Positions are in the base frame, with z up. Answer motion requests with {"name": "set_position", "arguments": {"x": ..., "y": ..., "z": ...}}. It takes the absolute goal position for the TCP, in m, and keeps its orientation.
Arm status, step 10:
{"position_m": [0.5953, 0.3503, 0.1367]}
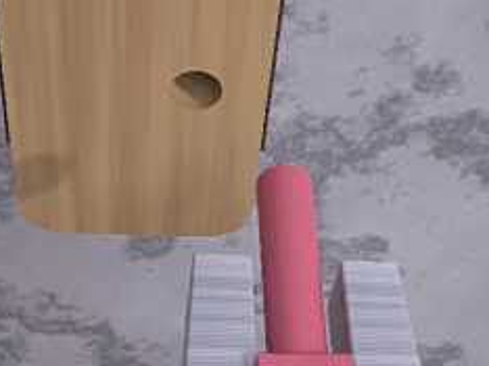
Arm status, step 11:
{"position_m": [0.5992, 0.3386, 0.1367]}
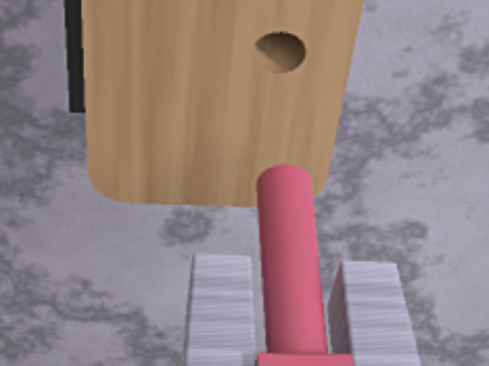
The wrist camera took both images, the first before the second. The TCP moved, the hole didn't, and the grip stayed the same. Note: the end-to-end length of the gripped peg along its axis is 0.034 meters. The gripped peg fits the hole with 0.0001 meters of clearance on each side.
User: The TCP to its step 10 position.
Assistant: {"name": "set_position", "arguments": {"x": 0.5953, "y": 0.3503, "z": 0.1367}}
